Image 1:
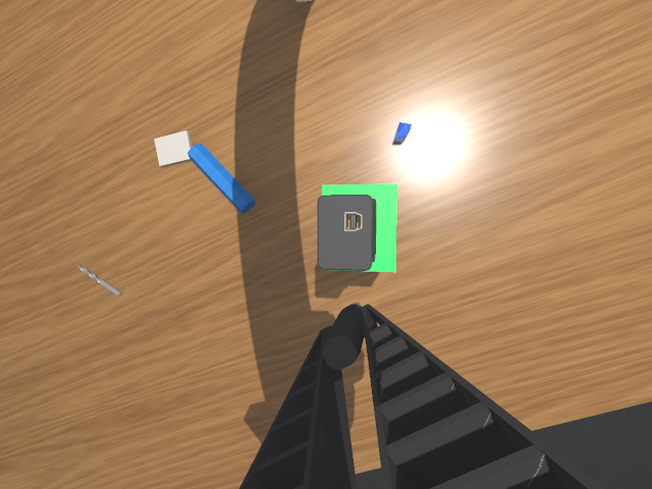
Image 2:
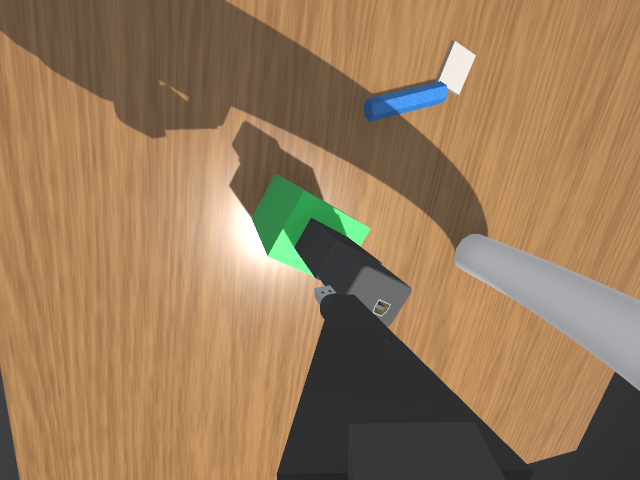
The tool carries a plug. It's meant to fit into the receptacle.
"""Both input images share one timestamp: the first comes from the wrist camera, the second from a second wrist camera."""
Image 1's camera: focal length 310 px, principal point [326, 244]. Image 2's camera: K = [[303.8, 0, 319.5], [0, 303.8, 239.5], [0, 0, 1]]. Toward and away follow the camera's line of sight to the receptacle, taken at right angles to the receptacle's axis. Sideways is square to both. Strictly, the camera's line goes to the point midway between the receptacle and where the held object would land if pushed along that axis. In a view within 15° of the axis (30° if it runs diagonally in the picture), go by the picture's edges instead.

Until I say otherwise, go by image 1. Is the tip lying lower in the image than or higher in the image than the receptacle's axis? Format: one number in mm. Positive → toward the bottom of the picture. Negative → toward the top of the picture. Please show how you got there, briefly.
Tip at [355, 310], receptacle at [353, 221]
Gap along the axis ≈ 8.1 mm
Pushed straight in, it lands at [357, 306]
Its miss has a component of 84.5 px toward the bottom of the picture
Scale that way ≈ 1.98 px/mm
Offset = 84.5 / 1.98 = 42.7 mm
Answer: 42.7
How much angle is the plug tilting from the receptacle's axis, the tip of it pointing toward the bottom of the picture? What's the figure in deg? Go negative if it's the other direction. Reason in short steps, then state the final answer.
Tip at [355, 310]
50 mm back along its center line: [340, 350]
If it were straight, that would be at [343, 355]
The difference has a component of 4.4 px toward the top of the picture
At about 3.01 px/mm, that's 4.4 / 3.01 = 1.5 mm
Its back end leans asin(1.5 / 50) = 2° that way, so its tip points toward the bottom of the picture
Answer: 2
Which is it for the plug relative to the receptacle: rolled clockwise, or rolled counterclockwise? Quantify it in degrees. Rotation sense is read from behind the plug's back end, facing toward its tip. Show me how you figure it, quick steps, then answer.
Across its tip, its midline runs from [351, 303] to [360, 318]
Matched to the receptacle, that would run from [356, 302] to [355, 319]
So it's rolled about 33° counterclockwise
Answer: counterclockwise, 33°
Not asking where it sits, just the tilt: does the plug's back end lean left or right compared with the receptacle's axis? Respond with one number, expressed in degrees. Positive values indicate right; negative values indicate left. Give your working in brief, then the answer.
Tip at [355, 310]
50 mm back along its center line: [340, 350]
If it were straight, that would be at [343, 355]
The difference has a component of 3.7 px left
At about 3.09 px/mm, that's 3.7 / 3.09 = 1.2 mm
Its back end leans asin(1.2 / 50) = 1° that way, so its tip points right
Answer: -1
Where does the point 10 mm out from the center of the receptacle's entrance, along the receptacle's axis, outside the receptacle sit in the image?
[351, 221]
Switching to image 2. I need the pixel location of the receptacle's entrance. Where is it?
[381, 308]
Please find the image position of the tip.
[322, 293]
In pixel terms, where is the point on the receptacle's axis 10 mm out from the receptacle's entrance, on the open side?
[390, 317]
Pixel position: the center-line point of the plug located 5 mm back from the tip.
[325, 298]
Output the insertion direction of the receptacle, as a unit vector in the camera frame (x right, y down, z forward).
[-0.31, -0.31, 0.90]
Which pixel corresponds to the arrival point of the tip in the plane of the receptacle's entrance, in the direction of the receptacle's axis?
[317, 285]
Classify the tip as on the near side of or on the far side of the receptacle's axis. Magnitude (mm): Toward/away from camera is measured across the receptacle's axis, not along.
near side, 38.6 mm
